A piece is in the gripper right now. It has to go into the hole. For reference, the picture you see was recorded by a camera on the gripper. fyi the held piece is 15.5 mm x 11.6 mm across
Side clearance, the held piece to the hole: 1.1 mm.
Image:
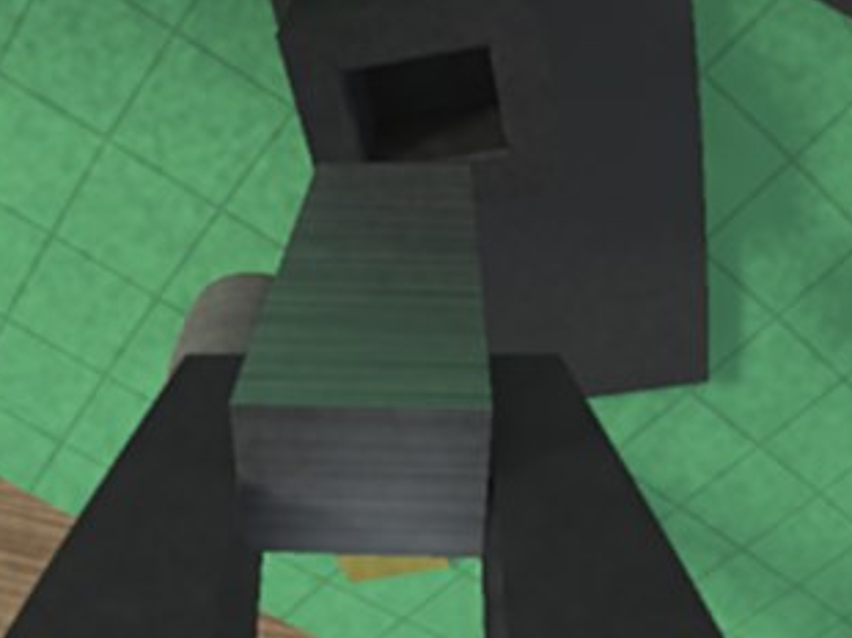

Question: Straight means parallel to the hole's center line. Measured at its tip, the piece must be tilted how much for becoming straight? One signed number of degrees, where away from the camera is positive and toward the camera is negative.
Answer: -7.3°
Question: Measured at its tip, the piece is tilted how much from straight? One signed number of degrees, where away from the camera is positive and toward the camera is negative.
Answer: +7.3°
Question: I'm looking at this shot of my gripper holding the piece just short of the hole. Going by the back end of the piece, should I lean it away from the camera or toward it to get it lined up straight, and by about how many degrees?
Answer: Away from the camera, 7.3°
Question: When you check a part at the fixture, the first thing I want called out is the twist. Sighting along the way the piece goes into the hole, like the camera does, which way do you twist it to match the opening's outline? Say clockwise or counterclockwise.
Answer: counterclockwise
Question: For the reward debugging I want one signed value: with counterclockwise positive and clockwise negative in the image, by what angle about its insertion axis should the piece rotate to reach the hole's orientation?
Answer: 11.9°
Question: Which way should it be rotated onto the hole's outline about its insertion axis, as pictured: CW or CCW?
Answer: CCW
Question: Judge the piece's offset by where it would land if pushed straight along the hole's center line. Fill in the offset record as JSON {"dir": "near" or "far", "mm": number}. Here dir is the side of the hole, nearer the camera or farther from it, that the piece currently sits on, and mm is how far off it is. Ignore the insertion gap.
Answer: {"dir": "far", "mm": 3.1}
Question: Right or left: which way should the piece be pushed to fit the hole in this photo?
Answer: It should be pushed to the right.
